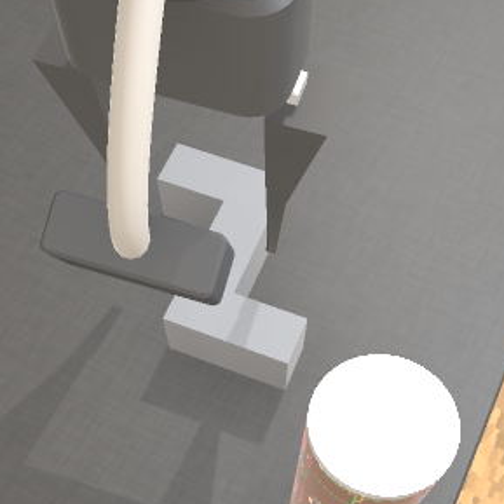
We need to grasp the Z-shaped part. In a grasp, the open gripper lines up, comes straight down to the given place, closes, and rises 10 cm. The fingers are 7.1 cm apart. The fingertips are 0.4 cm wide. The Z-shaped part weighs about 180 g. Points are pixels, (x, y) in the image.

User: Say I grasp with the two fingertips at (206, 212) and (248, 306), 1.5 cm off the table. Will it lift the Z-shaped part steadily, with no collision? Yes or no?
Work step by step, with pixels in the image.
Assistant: Way in: a finger hits the Z-shaped part at (200, 190).
Answer: No
